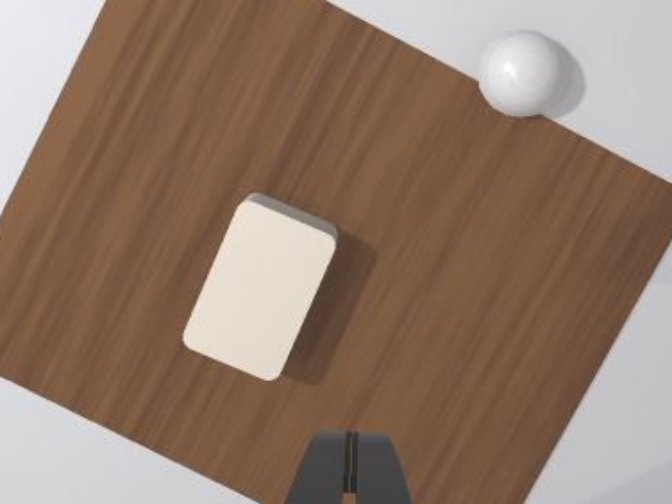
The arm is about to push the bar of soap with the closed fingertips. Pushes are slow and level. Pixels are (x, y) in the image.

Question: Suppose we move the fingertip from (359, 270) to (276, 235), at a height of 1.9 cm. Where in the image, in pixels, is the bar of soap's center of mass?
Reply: (262, 284)

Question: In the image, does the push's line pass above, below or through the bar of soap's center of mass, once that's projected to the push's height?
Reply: Above it

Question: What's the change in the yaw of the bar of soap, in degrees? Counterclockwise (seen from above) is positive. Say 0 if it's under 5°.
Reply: 36
